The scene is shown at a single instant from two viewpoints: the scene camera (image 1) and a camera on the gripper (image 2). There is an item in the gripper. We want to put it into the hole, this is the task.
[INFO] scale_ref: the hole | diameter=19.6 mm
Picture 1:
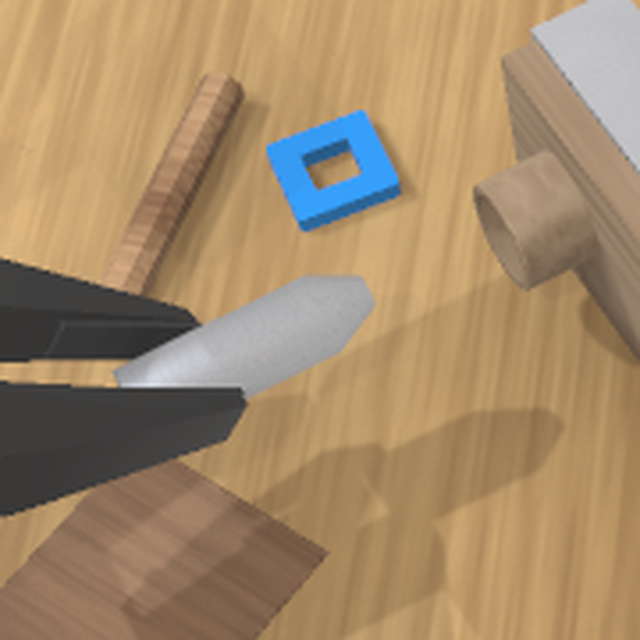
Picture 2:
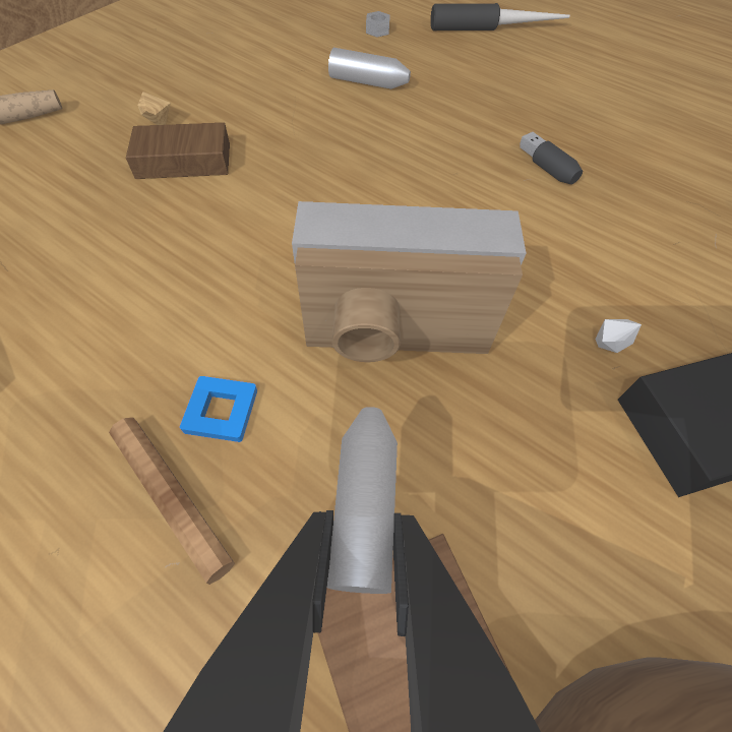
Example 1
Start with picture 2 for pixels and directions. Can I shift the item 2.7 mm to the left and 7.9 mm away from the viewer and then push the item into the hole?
No. Tilt the item's back end 2.1 degrees to the right and 2.1 degrees toward the viewer, pivoting on its leading end. Then make that move, and push it straight in.
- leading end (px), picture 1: (367, 291)
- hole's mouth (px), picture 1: (500, 238)
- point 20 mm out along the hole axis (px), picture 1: (410, 283)
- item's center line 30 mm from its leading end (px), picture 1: (224, 362)
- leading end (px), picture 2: (371, 411)
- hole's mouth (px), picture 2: (365, 344)
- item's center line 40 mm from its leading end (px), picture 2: (361, 551)
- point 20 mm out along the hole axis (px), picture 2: (363, 395)
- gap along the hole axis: 29.5 mm
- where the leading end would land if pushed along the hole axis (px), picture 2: (374, 331)
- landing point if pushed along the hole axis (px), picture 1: (502, 222)
